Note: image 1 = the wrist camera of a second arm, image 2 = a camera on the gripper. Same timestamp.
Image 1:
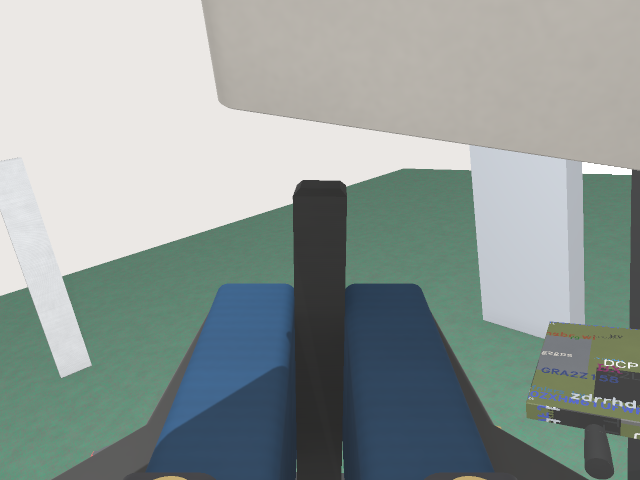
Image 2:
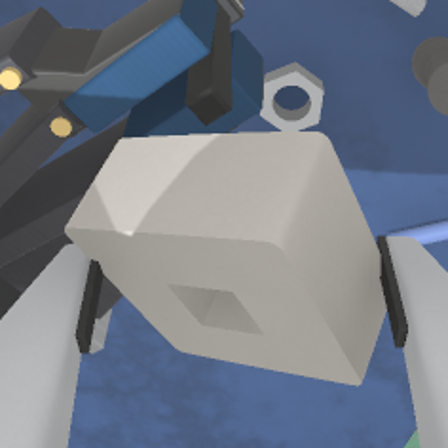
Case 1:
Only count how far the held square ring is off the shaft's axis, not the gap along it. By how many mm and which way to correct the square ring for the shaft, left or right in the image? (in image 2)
8.6 mm left

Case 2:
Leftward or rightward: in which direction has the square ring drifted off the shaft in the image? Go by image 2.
Rightward

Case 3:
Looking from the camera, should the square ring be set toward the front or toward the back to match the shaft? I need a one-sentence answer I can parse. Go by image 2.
It should be set toward the front.

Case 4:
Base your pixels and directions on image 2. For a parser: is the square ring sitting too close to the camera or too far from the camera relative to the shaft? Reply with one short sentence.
It is too far from the camera.

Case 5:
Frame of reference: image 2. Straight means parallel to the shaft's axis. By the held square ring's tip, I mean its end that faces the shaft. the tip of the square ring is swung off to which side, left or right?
right

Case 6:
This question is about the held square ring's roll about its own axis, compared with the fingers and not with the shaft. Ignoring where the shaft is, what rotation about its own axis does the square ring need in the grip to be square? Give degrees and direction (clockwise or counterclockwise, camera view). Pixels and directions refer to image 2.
26° clockwise

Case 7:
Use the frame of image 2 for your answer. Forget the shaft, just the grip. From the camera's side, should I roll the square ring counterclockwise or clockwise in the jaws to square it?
clockwise

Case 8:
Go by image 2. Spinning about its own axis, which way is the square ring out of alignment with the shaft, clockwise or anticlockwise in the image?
It's out clockwise.

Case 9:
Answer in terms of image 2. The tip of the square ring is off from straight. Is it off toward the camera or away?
toward

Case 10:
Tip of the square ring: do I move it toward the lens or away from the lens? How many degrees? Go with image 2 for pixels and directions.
Away from the lens, 18°

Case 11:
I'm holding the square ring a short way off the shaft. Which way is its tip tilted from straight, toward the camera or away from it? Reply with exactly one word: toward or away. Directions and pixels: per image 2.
toward
